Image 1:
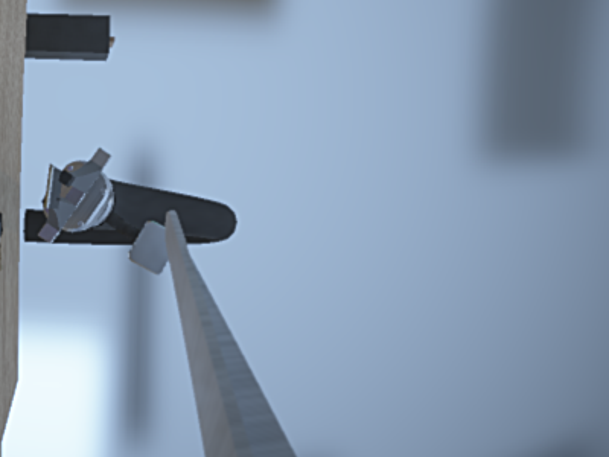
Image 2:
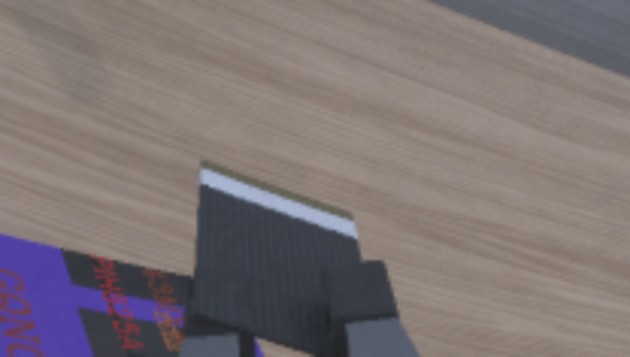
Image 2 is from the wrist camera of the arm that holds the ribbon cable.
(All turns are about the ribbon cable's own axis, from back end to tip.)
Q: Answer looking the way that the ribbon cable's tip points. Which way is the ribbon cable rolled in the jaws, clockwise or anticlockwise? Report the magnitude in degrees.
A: 28° clockwise
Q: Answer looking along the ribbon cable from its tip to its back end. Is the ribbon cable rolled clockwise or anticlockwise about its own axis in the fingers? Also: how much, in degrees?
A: 28° anticlockwise
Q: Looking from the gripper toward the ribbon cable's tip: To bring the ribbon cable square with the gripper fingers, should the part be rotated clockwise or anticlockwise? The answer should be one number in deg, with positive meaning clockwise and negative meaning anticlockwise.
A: -28
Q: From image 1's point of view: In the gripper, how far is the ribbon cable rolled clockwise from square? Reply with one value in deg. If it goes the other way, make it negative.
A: -28
